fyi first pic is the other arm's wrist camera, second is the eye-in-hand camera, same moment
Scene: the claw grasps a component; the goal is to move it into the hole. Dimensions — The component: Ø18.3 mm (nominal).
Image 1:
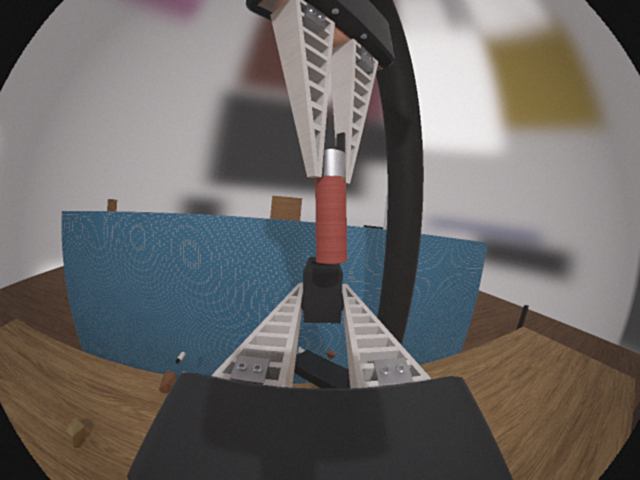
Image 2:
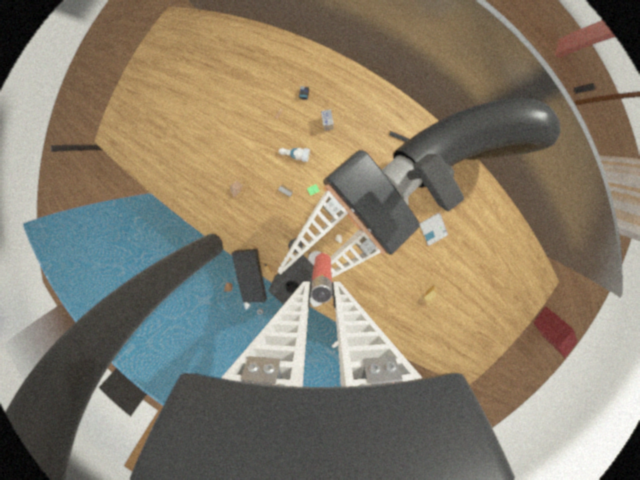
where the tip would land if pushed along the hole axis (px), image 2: (322, 256)

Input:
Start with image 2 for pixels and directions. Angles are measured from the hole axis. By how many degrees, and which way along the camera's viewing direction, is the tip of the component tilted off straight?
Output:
3° toward the camera
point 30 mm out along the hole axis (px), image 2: (288, 300)
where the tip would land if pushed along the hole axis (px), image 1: (331, 280)
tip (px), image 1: (331, 261)
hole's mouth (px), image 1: (322, 262)
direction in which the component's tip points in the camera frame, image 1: [0.01, 1.00, 0.07]

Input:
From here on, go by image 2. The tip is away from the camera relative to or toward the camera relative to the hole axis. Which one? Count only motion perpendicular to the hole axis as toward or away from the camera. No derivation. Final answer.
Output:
toward

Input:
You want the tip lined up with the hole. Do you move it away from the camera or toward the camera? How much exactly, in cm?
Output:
away, 4.6 cm
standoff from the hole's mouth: 1.1 cm
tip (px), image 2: (322, 260)
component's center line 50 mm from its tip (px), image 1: (330, 177)
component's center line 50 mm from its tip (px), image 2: (321, 285)
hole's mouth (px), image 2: (292, 287)
